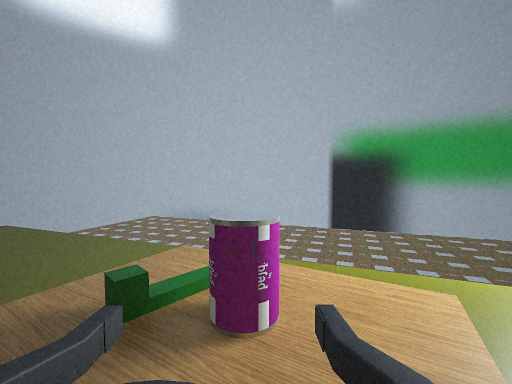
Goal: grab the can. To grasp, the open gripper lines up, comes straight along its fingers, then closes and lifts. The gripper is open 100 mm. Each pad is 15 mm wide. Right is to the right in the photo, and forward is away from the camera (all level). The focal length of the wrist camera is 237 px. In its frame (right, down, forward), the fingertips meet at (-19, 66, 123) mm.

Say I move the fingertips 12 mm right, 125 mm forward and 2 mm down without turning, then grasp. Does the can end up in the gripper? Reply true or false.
true

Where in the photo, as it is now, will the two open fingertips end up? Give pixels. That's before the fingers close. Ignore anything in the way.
(201, 250) and (296, 250)

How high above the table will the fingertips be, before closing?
74 mm

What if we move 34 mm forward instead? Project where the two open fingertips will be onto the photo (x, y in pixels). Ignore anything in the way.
(151, 288) and (302, 287)
